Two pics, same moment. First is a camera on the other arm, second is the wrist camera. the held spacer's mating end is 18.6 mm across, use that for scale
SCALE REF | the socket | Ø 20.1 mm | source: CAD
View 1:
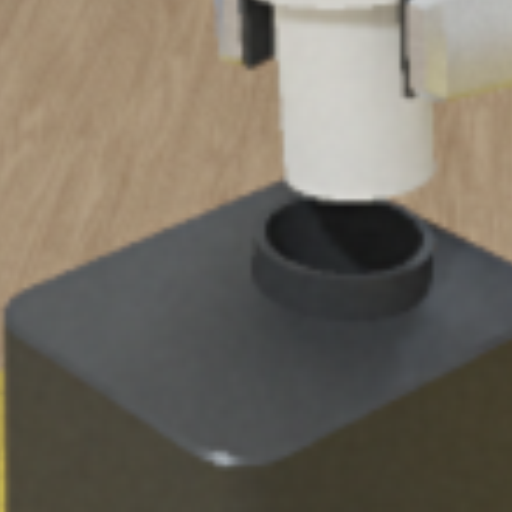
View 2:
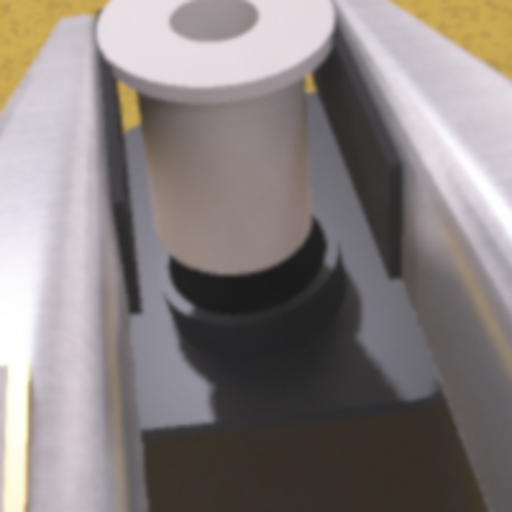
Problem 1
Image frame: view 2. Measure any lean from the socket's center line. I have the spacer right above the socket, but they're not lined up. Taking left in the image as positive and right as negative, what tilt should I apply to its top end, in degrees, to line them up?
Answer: 8°
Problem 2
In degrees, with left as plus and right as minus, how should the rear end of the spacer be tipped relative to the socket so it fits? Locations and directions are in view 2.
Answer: +8°
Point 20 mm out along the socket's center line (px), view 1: (352, 93)
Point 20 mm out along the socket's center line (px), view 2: (209, 127)
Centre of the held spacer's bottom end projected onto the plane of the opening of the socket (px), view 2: (247, 266)
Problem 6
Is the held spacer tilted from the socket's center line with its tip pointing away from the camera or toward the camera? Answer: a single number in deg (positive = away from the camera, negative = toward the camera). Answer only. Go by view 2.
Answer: 2
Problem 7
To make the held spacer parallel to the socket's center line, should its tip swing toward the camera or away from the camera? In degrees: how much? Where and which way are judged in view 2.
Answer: Toward, 2 degrees
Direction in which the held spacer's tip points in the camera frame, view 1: [0.11, 0.94, 0.33]
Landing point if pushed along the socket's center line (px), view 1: (355, 227)
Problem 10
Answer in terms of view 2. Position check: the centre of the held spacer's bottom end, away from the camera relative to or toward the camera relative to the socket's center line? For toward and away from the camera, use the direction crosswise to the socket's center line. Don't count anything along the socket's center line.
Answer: Toward
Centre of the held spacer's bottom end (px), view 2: (232, 216)
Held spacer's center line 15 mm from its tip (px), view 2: (223, 115)
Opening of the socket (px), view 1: (343, 233)
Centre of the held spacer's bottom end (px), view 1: (359, 171)
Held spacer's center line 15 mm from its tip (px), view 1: (353, 59)
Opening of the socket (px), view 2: (246, 252)
